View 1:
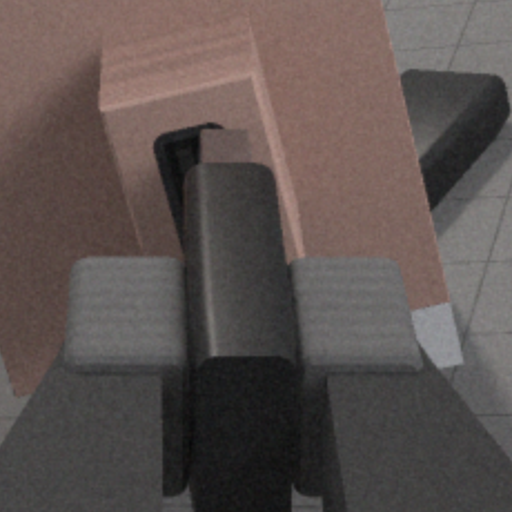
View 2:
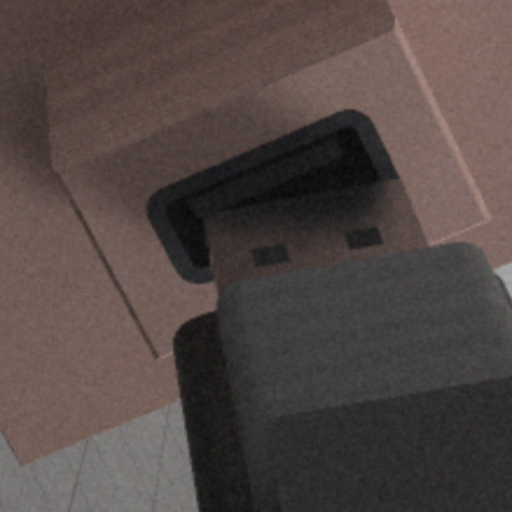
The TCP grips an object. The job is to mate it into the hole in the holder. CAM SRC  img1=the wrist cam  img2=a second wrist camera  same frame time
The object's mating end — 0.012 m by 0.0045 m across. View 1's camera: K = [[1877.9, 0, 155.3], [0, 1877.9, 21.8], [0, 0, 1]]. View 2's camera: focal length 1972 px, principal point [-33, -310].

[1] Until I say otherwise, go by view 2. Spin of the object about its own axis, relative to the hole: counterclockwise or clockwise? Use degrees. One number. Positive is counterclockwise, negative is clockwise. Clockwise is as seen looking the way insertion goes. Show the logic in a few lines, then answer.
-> Across its tip, its midline runs from [206, 245] to [407, 208]
Matched to the hole, that would run from [214, 266] to [400, 187]
So it's rolled about 15° clockwise
So: -15
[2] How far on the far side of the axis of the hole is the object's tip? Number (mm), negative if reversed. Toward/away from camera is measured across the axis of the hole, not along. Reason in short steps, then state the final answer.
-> View 2: tip at [306, 227], hole at [273, 197]
View 1: tip at [223, 186], hole at [205, 195]
Let g be the gap along the axis, d the offset away from view 2's camera, and s the offset to the right in view 2
s ≈ 1.4 mm
In view 2 it looks 2.1 mm out along the axis: 0.52 g + 0.85 d - 0.01 s = 2.1
In view 1 it looks 1.7 mm across the axis (right is positive): 1.0 d - 0.02 s = 1.7
Solving: g = 1.2 mm, d = 1.7 mm
So: 1.7
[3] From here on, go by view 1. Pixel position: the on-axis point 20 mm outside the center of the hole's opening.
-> [211, 308]
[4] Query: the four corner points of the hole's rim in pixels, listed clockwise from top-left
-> [163, 143], [215, 131], [246, 245], [195, 257]
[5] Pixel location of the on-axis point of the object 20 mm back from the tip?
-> [232, 299]
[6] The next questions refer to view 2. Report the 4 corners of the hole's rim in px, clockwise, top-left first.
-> [160, 205], [353, 122], [386, 190], [195, 271]
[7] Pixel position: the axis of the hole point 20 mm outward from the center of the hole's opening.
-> [330, 406]
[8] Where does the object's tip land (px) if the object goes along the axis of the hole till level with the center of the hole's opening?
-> [303, 216]
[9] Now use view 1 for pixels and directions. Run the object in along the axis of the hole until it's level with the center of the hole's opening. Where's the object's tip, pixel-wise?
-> [222, 180]
